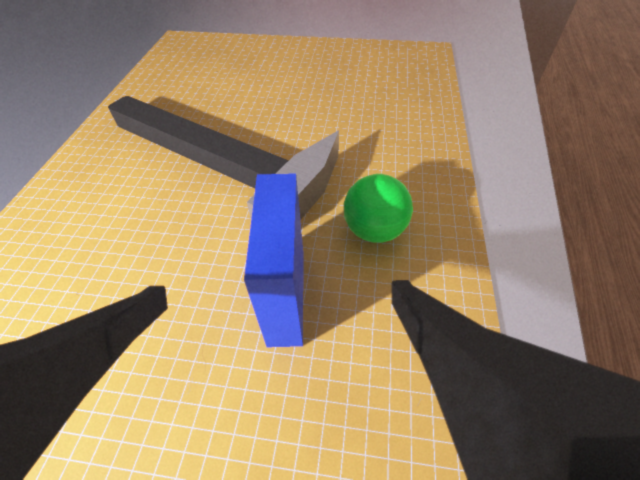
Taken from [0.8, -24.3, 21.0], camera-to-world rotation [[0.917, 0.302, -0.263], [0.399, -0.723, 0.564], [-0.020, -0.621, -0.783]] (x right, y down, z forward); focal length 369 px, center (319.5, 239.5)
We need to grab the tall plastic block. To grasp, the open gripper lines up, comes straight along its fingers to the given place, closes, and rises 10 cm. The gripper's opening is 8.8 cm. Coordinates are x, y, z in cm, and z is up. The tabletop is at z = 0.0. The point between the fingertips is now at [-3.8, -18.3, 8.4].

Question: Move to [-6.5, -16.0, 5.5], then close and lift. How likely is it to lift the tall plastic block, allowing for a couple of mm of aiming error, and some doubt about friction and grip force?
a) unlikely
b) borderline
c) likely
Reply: c

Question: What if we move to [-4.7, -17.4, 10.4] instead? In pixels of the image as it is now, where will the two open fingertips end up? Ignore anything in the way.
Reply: [143, 243] and [381, 237]

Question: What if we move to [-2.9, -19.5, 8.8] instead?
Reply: [162, 326] and [407, 321]
